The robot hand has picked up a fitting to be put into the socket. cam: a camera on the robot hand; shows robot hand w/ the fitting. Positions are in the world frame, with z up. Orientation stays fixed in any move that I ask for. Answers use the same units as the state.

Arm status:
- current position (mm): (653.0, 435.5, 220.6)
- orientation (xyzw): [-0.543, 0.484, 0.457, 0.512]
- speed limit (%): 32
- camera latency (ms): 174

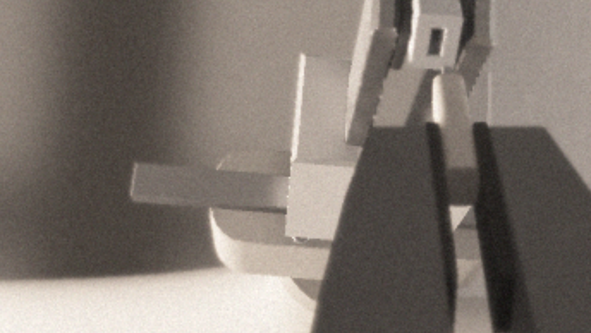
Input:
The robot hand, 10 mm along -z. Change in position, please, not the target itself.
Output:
(0.0, 0.0, -10.0)
